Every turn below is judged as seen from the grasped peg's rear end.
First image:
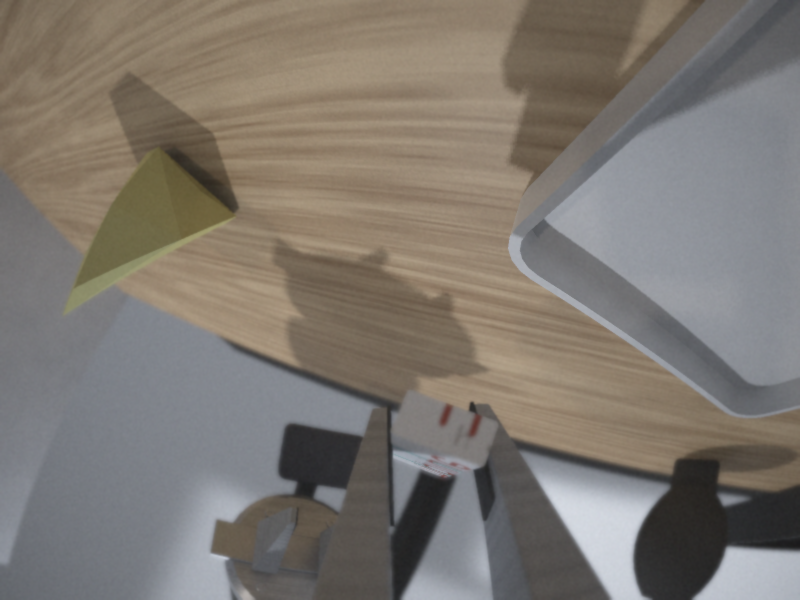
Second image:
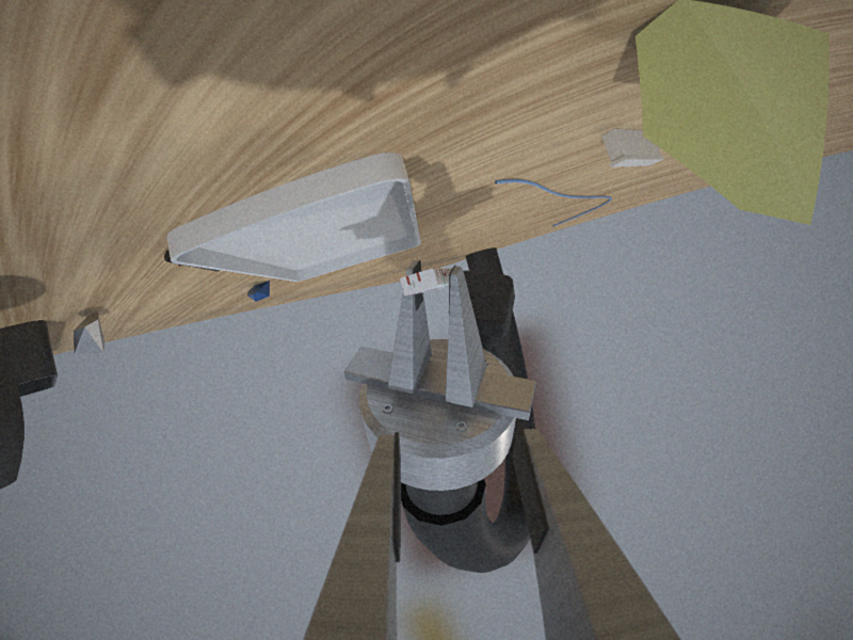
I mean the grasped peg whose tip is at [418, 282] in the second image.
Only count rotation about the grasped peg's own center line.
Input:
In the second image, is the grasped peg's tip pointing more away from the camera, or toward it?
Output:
Toward
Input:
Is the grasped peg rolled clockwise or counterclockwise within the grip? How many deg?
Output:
Clockwise, 24 degrees
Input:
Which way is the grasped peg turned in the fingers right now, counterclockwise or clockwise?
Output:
Clockwise
